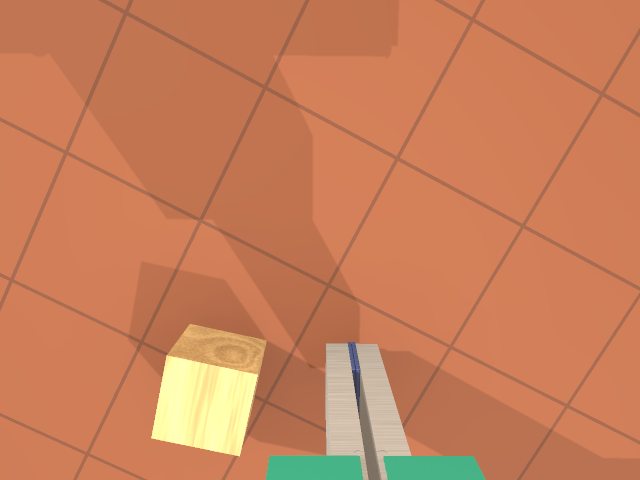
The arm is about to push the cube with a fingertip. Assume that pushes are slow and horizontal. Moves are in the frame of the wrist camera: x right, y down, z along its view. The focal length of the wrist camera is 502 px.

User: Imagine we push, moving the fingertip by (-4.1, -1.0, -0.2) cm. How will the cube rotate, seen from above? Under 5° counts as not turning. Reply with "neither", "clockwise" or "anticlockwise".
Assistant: anticlockwise
